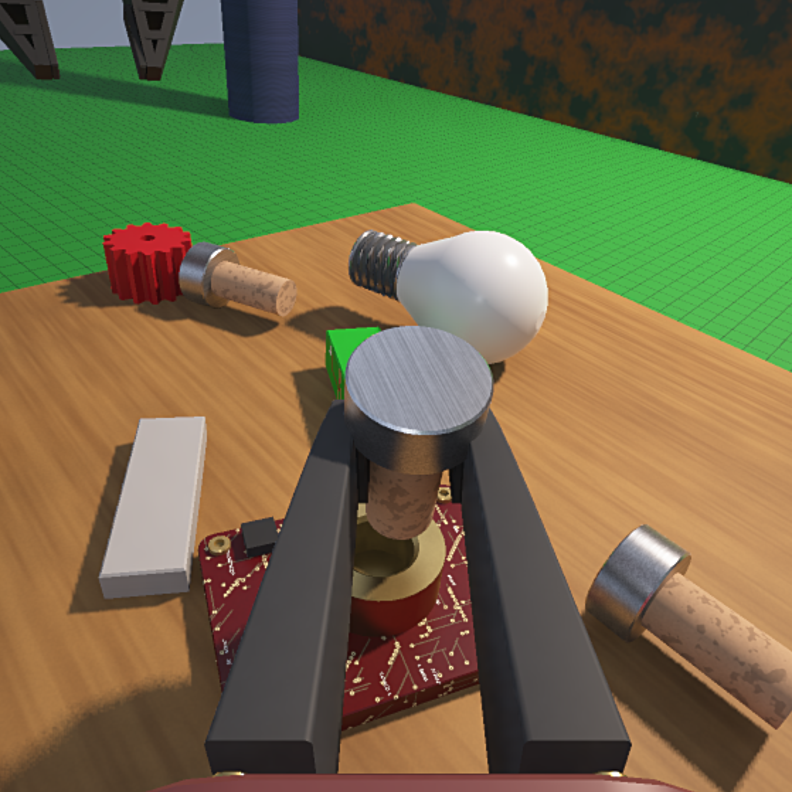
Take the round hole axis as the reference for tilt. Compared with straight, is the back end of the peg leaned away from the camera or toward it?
Toward the camera

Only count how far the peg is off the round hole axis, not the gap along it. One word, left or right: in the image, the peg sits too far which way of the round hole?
right

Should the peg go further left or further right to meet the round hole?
left

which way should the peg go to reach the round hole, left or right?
left
